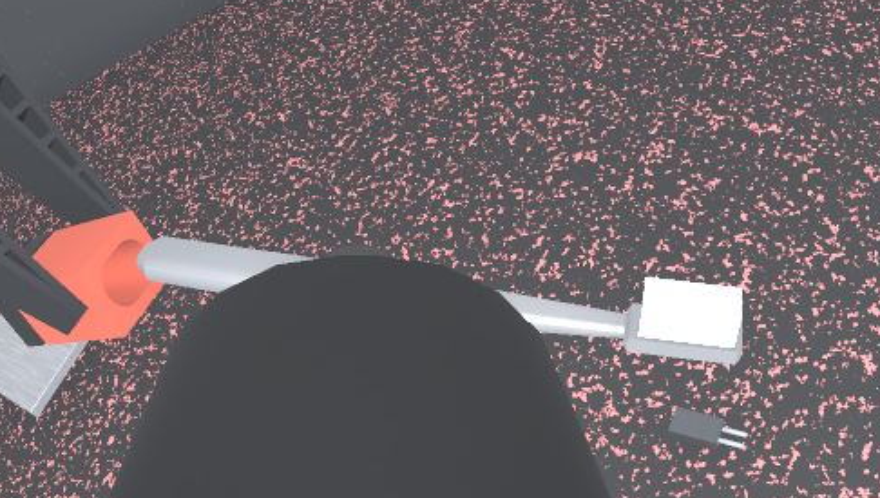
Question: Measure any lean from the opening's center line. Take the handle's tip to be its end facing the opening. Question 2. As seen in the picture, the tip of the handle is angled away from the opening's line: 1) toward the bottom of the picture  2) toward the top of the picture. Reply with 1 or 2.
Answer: 2
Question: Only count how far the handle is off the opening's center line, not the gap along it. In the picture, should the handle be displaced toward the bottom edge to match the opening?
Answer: Yes
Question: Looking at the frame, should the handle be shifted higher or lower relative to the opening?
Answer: Lower
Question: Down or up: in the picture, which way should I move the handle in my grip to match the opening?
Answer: down
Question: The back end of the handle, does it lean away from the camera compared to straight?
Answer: Yes
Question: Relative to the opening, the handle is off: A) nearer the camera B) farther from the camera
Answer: B
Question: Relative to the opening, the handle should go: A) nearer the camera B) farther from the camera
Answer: A
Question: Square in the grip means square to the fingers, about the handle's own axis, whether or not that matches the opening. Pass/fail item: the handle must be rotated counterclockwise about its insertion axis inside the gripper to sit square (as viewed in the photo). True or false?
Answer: False
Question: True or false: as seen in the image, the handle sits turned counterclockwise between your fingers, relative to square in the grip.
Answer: True
